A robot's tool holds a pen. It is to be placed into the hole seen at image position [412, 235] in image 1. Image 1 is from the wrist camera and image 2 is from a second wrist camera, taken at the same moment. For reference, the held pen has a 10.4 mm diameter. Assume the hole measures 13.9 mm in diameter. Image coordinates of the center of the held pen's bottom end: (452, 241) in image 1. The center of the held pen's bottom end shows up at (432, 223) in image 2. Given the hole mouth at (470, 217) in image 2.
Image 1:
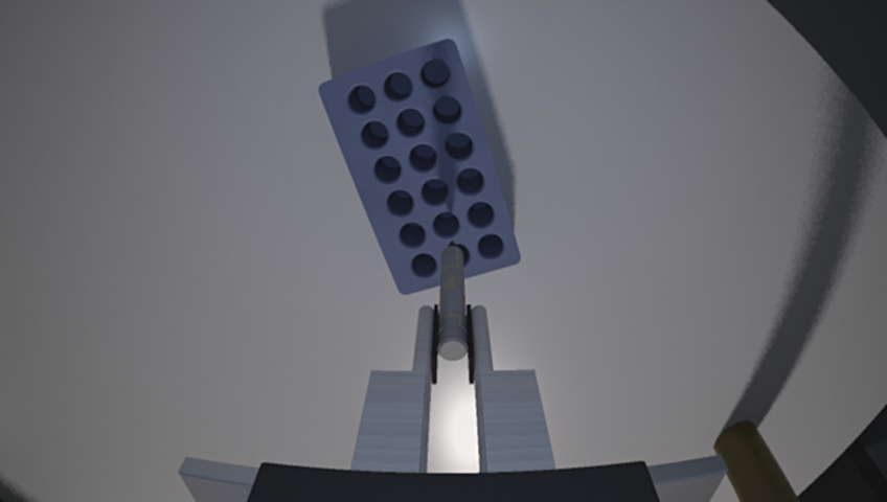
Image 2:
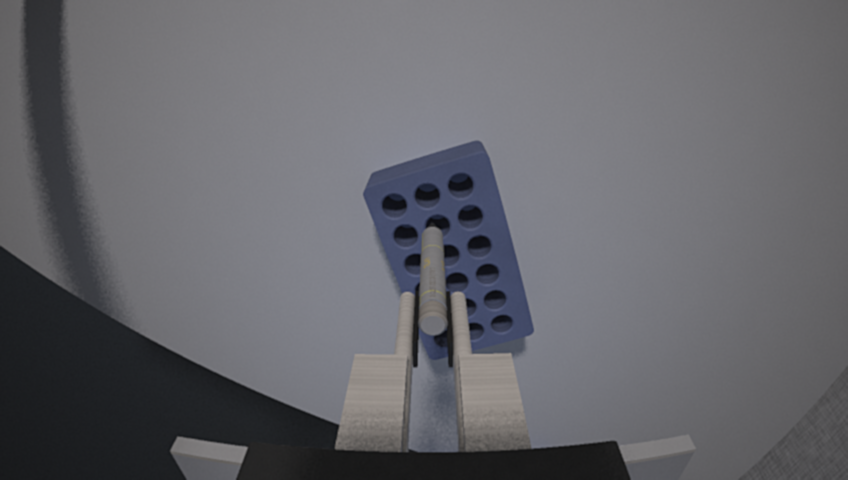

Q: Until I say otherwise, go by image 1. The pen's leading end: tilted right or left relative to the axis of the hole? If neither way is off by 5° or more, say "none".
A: none
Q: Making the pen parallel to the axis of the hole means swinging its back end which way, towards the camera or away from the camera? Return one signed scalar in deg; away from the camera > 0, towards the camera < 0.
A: 0
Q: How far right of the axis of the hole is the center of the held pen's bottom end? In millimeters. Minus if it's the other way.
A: 21
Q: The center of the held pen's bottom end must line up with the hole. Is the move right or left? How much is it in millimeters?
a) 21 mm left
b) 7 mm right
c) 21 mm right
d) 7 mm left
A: a
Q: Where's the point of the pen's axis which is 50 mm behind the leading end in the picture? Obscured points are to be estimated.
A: (452, 290)
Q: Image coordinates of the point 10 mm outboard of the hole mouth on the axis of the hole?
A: (410, 242)
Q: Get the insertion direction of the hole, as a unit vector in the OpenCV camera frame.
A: [0.01, -0.42, 0.91]
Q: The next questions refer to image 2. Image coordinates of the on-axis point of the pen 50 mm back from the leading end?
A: (432, 268)
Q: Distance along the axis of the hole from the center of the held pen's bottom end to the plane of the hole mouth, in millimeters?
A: 8 mm
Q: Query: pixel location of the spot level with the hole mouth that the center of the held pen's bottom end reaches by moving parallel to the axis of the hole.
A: (432, 217)
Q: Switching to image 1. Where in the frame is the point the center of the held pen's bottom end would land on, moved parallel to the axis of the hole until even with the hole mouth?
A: (452, 235)
